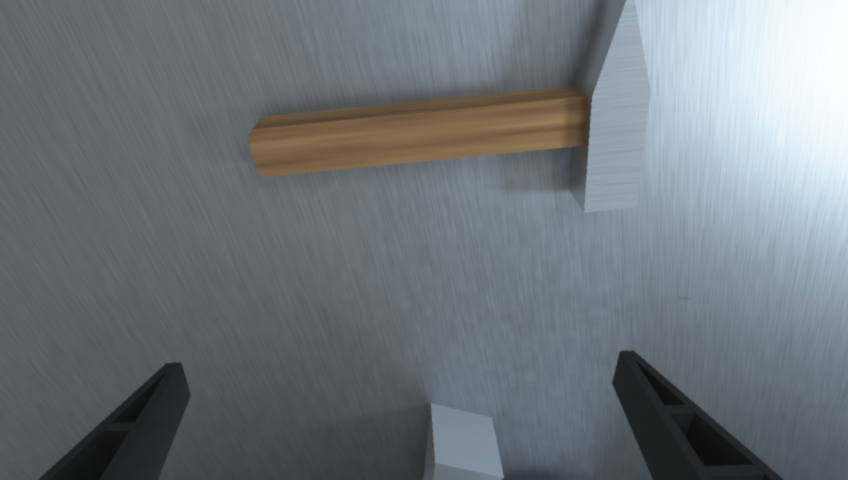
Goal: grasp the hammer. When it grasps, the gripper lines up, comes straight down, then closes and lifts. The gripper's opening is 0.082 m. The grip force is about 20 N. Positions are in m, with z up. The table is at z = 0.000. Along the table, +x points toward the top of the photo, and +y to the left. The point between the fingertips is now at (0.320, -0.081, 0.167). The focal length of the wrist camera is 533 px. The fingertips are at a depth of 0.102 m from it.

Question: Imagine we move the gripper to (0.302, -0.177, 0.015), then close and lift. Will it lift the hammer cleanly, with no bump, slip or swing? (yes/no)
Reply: yes

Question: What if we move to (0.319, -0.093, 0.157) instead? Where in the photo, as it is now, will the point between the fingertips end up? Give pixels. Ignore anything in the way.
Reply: (465, 344)
